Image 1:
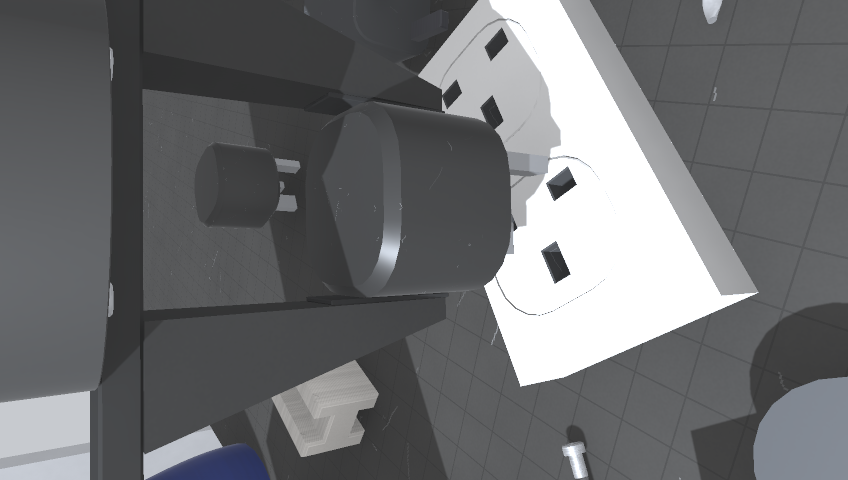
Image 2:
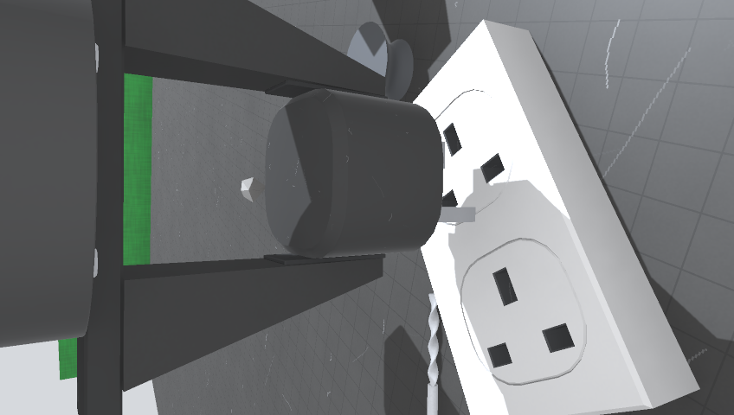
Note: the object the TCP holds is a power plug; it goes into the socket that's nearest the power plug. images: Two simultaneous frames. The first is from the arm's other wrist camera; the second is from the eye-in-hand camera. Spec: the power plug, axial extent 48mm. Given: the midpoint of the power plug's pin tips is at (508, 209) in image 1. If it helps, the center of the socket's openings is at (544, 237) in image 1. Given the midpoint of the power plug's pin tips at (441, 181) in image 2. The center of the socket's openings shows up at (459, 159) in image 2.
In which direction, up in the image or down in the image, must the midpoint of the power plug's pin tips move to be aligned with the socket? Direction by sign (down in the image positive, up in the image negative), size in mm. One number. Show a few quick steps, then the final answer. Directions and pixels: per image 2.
Leading end at (441, 181), socket at (459, 159)
Gap along the axis ≈ 10.0 mm
Pushed straight in, it lands at (466, 181)
Its miss has a component of 21.5 px down in the image
Scale that way ≈ 3.22 px/mm
Offset = 21.5 / 3.22 = 6.7 mm
Final answer: -6.7
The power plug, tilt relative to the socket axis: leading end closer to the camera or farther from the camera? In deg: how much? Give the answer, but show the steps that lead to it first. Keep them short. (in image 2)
If it were straight, the power plug would be seen about 51° from end-on
It's seen about 47° from end-on
Its rear end leans 51 - 47 = 4° closer to the camera, so its leading end points farther from the camera
Final answer: Farther, 4°
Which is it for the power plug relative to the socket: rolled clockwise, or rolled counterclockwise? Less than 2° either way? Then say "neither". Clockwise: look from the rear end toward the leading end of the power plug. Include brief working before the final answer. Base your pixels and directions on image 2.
Across its leading end, its midline runs from (440, 219) to (441, 142)
Matched to the socket, that would run from (453, 216) to (429, 148)
So it's rolled about 27° clockwise
Final answer: Clockwise
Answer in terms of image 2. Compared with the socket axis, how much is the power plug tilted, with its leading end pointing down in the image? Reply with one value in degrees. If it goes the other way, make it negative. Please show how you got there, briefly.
Leading end at (441, 181)
30 mm back along its center line: (356, 177)
If it were straight, that would be at (352, 180)
The difference has a component of 3.0 px up in the image
At about 3.8 px/mm, that's 3.0 / 3.8 = 0.8 mm
Its rear end leans asin(0.8 / 30) = 2° that way, so its leading end points down in the image
Final answer: 2
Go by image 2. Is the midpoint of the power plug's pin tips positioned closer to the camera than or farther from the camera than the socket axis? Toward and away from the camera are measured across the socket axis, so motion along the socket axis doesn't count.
Closer
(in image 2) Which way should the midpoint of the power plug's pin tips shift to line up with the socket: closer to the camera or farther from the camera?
Farther
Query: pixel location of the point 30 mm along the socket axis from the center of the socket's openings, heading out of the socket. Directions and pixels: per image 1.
(460, 233)
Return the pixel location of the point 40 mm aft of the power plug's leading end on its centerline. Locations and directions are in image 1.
(372, 203)
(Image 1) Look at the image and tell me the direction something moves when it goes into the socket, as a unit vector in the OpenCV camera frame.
[0.78, 0.03, 0.63]
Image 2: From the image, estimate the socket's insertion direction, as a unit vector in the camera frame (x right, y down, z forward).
[0.86, -0.02, 0.50]
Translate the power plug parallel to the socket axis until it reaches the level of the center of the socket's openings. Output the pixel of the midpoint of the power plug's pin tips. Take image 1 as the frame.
(534, 211)
